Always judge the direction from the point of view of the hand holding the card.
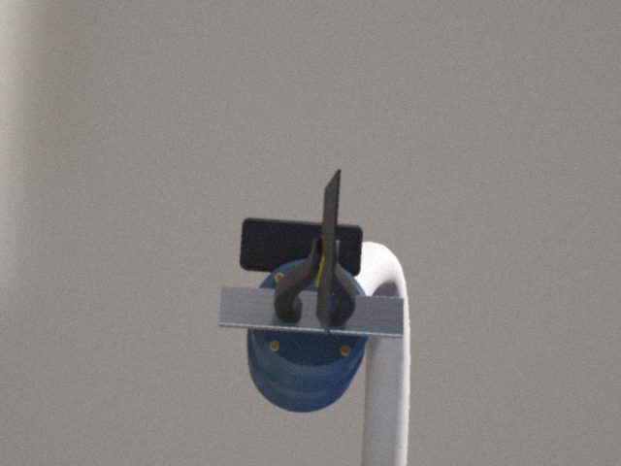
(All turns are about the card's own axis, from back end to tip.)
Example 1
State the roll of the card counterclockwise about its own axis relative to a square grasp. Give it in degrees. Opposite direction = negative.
0.0
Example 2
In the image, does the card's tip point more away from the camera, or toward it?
toward
